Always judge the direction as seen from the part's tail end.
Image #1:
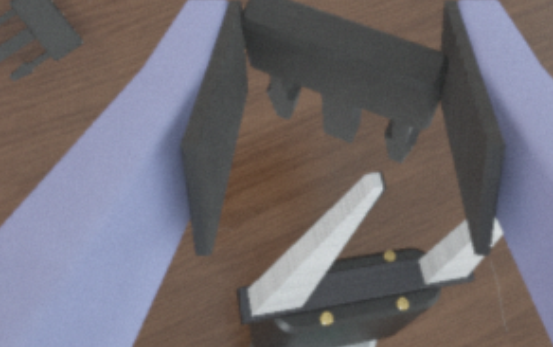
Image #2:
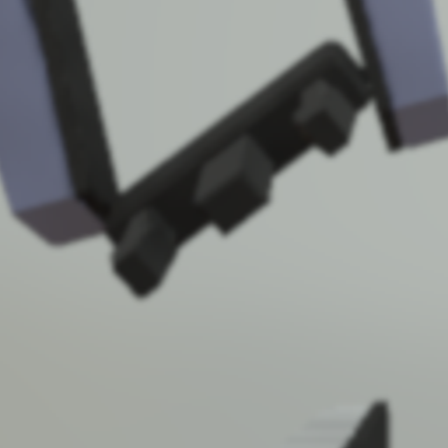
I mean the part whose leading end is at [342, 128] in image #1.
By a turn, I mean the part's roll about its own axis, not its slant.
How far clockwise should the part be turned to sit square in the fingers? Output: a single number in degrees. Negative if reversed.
-22
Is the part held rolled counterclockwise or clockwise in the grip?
Clockwise
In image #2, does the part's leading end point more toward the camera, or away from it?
Toward
